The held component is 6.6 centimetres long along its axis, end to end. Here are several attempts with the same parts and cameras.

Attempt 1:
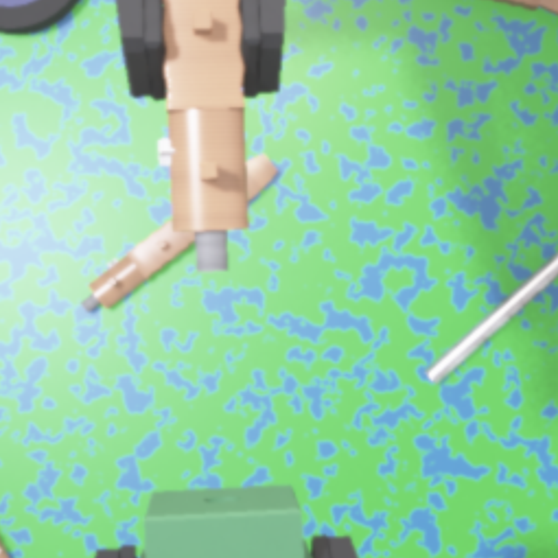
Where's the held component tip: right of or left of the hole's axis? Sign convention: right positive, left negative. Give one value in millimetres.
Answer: 0
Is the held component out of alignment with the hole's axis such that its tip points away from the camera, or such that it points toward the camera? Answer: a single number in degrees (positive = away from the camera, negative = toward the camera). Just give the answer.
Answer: 0
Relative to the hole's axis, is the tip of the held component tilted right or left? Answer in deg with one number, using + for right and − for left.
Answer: 0
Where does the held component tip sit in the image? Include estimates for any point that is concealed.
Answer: [212, 271]
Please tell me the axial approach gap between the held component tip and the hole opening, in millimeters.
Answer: 27 mm

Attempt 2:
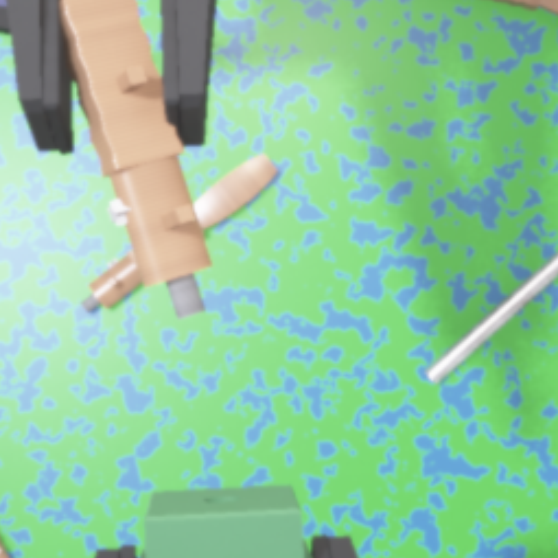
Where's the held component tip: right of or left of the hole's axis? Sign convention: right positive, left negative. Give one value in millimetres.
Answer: -3
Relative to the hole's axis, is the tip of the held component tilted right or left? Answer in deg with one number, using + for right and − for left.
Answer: 15
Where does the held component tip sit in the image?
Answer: [191, 315]
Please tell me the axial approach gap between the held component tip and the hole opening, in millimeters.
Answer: 22 mm

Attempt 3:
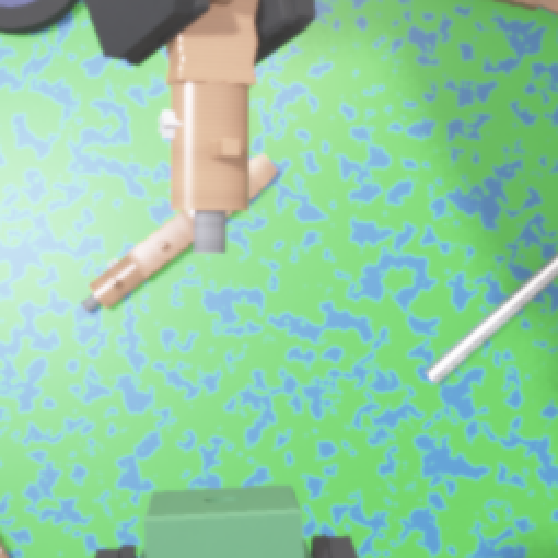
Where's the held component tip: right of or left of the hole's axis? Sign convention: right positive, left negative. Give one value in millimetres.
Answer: 0
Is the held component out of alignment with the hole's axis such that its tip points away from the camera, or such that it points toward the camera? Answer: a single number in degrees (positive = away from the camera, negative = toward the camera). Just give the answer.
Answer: 1
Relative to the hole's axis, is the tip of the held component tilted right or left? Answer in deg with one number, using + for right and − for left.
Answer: -3
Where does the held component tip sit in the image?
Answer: [209, 253]
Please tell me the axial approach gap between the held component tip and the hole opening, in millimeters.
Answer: 29 mm

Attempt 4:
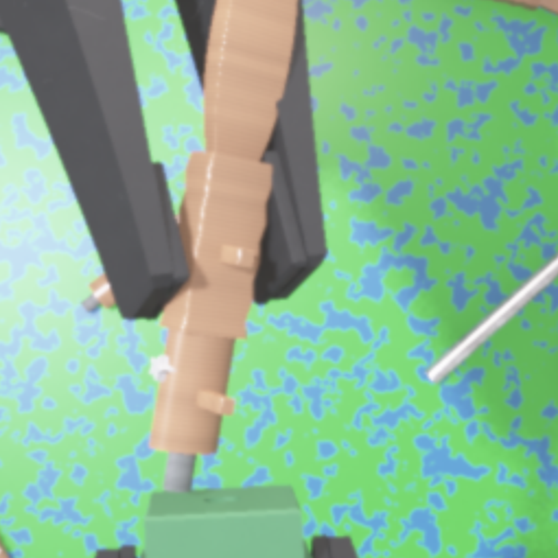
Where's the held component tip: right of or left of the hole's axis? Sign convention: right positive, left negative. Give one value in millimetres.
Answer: -5
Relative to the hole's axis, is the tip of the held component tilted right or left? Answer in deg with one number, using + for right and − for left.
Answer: -12
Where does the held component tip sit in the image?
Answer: [176, 490]
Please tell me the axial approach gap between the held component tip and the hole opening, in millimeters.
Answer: 1 mm

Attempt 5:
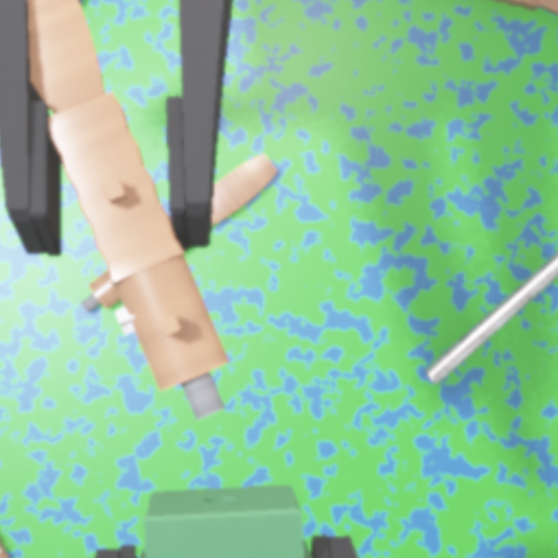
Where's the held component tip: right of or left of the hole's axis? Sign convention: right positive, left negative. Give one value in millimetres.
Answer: -1
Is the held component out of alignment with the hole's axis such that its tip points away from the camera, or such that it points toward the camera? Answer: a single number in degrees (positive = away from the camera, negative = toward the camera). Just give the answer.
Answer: -4
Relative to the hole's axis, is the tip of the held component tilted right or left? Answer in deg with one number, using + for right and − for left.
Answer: 21
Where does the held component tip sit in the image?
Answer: [210, 414]
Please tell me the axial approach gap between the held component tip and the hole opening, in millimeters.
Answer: 10 mm

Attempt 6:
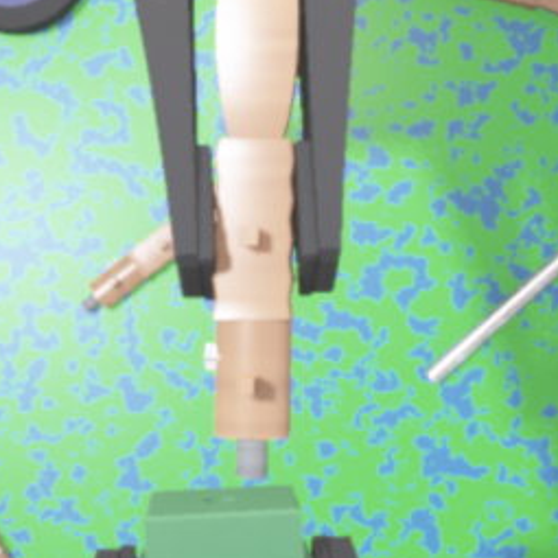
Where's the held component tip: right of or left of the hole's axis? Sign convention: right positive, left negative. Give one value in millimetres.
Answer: 4
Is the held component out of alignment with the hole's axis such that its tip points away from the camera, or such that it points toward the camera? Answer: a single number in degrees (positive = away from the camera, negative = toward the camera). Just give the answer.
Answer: 0
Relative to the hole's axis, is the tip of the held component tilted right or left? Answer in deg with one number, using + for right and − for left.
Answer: -3
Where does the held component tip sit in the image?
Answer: [251, 477]
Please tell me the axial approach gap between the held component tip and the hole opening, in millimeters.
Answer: 2 mm

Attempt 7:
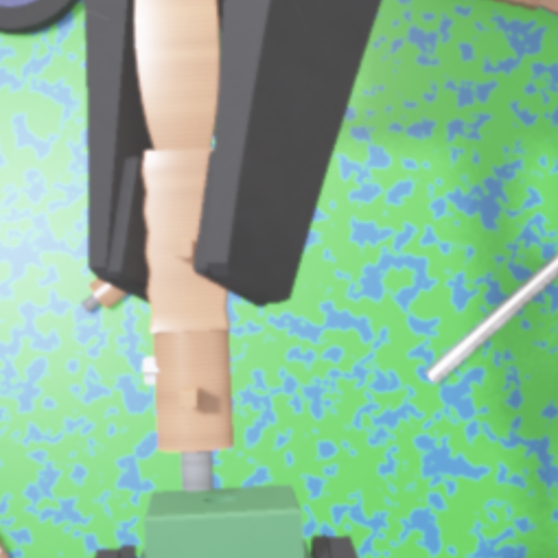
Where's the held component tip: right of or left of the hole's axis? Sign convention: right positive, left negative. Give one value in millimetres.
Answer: -3
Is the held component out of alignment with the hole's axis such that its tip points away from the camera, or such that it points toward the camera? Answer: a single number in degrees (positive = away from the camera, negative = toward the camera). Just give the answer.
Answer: 0
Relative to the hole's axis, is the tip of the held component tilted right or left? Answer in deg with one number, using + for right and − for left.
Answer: 0
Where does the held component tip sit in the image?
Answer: [197, 489]
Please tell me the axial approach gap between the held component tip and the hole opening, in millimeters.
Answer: 1 mm

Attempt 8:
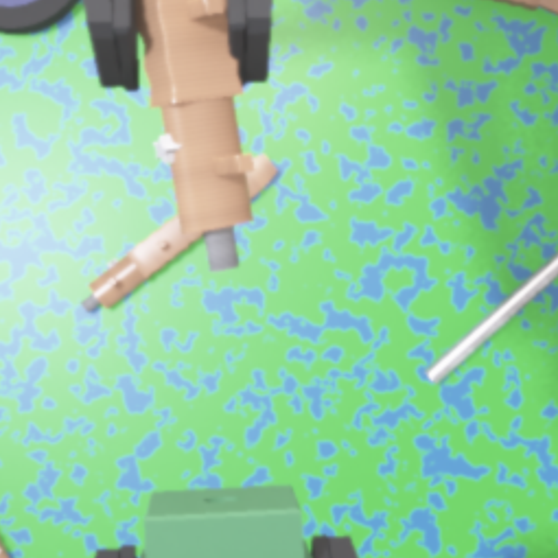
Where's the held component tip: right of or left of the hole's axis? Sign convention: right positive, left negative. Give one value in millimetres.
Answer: 1
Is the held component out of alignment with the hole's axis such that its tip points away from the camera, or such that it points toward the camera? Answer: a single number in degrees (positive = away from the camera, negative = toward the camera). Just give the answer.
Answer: 5
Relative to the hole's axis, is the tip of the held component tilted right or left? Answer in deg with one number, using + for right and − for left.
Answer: 7
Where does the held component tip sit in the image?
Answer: [225, 269]
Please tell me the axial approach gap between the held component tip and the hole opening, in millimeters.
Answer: 27 mm
